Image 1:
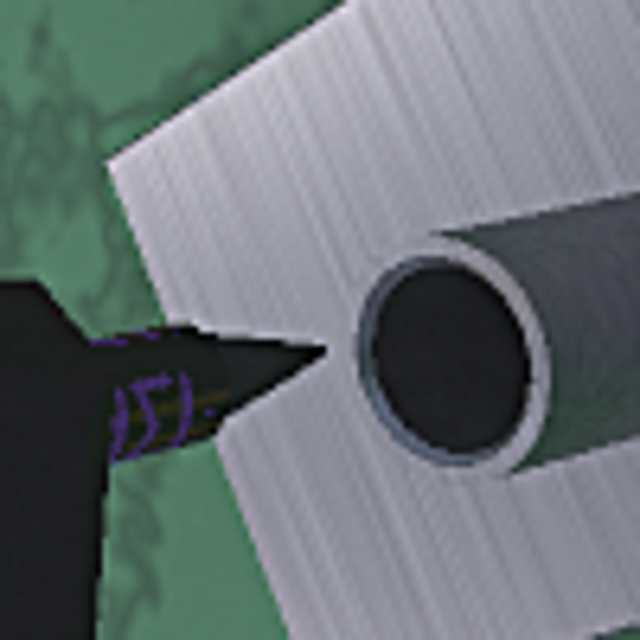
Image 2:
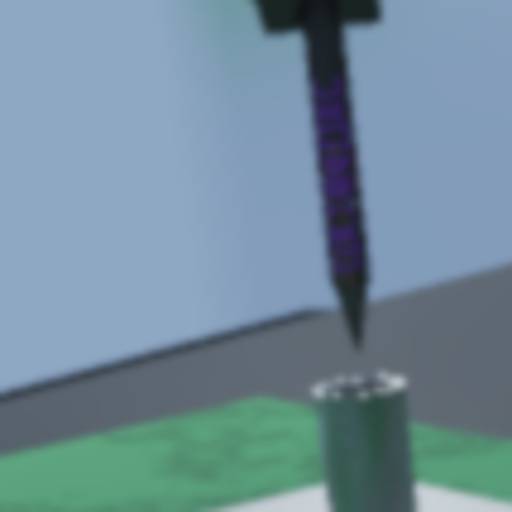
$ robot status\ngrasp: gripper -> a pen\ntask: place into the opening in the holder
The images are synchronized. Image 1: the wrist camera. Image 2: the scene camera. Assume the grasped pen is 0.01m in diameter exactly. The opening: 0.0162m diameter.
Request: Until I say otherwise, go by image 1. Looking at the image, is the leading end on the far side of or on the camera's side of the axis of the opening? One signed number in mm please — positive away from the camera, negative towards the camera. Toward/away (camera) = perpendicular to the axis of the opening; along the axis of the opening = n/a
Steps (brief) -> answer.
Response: Image 1: leading end at x=322, y=351, opening at x=440, y=361
Image 2: leading end at x=358, y=352, opening at x=359, y=386
Let g be the gap along the axis, d the offset away from image 1's camera, and s the offset downward in image 1
s ≈ -3.2 mm
In image 1 it looks 8.9 mm out along the axis: 0.66 g + 0.76 d + 0.01 s = 8.9
In image 2 it looks 8.0 mm out along the axis: 0.98 g + 0.17 d - 0.07 s = 8.0
Solving: g = 6.9 mm, d = 5.7 mm
=> 5.7
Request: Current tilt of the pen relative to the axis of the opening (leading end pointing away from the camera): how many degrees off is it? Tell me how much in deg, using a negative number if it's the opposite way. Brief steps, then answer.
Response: Leading end at x=322, y=351
20 mm back along its center line: x=148, y=391
If it were straight, that would be at x=148, y=391
The difference has a component of 0.2 px towards the camera
At about 8.59 px/mm, that's 0.2 / 8.59 = 0.0 mm
Its rear end leans asin(0.0 / 20) = 0° that way
=> 0
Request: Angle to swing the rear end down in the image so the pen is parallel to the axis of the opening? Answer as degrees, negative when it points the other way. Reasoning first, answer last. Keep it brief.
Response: Leading end at x=322, y=351
20 mm back along its center line: x=148, y=391
If it were straight, that would be at x=148, y=391
The difference has a component of 0.6 px up in the image
At about 12.5 px/mm, that's 0.6 / 12.5 = 0.0 mm
Its rear end leans asin(0.0 / 20) = 0° that way
=> 0
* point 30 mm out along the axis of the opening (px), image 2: x=345, y=258
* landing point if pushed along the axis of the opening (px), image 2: x=361, y=380
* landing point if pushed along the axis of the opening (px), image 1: x=378, y=337
